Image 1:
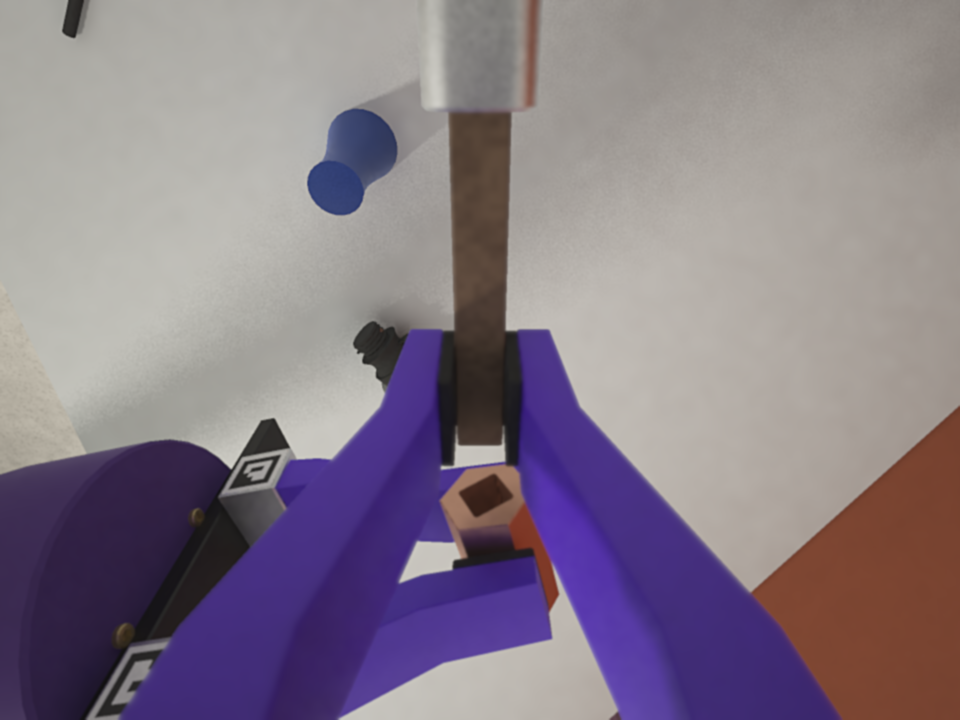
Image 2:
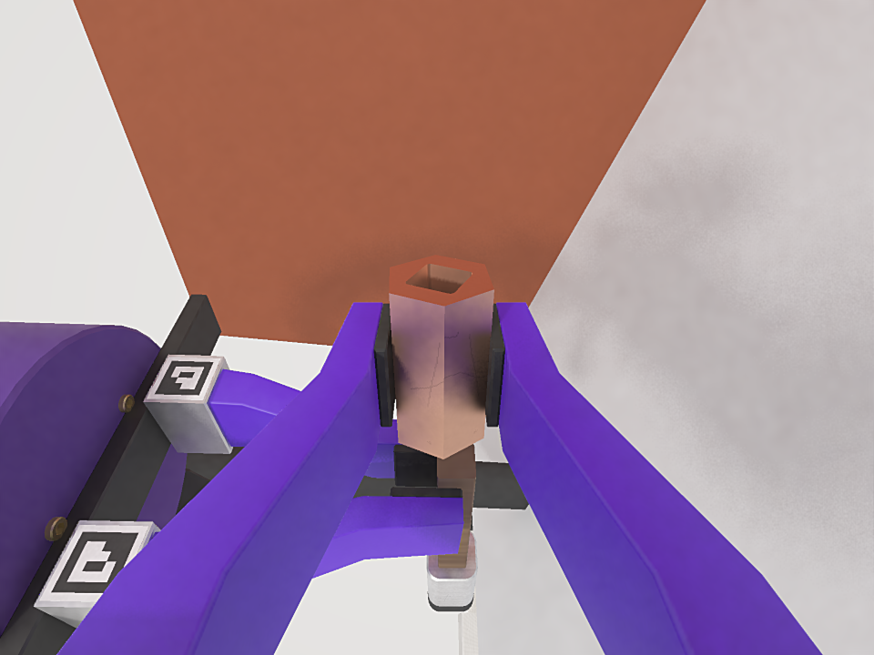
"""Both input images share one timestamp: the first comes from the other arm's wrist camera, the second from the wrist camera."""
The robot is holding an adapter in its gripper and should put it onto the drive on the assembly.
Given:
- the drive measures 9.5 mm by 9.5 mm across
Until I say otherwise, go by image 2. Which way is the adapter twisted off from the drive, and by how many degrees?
Clockwise, 26°
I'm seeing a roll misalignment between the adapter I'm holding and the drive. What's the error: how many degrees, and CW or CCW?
26° CW
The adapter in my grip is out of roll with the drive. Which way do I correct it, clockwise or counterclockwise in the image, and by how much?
Counterclockwise, by 26°.
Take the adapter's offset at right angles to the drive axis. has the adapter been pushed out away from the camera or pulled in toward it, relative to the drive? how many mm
pushed out away from the camera, 1 mm
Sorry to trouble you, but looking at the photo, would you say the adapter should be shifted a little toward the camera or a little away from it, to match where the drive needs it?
toward
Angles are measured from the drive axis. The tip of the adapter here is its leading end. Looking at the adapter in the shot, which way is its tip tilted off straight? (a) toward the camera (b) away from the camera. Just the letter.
a
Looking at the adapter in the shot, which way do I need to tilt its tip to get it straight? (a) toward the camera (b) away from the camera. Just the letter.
b
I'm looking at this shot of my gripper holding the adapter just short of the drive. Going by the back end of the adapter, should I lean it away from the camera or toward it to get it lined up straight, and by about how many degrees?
Toward the camera, 13°
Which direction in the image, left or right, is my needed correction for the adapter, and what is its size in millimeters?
Right, 4 mm
